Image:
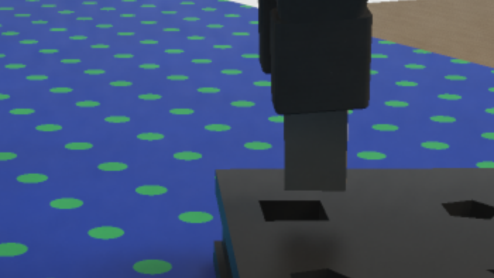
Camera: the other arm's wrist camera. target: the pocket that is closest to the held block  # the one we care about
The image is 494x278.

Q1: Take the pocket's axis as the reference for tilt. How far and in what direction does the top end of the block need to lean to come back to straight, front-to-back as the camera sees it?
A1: 8° away from the camera

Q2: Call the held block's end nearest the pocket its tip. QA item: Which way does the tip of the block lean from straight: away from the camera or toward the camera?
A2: The tip leans 8° away from the camera.

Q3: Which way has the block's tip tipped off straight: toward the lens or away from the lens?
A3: Away from the lens, by 8°.

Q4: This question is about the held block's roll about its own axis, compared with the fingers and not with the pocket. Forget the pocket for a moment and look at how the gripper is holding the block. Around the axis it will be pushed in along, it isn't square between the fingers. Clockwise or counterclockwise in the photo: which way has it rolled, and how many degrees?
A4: clockwise, 11 degrees

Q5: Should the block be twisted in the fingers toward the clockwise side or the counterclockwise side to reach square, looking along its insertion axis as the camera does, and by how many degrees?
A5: the counterclockwise side, 11 degrees

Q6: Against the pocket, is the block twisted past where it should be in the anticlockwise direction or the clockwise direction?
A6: clockwise

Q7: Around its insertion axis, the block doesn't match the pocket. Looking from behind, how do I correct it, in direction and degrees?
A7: Counter-clockwise by 11°

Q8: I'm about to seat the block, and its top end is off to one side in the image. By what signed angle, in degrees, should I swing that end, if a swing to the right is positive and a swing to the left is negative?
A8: 3°

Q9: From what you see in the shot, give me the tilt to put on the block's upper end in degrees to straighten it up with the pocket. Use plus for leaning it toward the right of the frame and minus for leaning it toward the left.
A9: 3°

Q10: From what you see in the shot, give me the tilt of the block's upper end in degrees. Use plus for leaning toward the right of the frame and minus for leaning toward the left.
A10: -3°

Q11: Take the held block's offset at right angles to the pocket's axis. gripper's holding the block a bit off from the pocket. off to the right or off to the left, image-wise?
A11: to the right

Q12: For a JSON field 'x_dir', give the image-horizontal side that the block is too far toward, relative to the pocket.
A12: right

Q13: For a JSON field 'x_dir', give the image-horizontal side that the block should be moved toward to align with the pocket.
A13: left
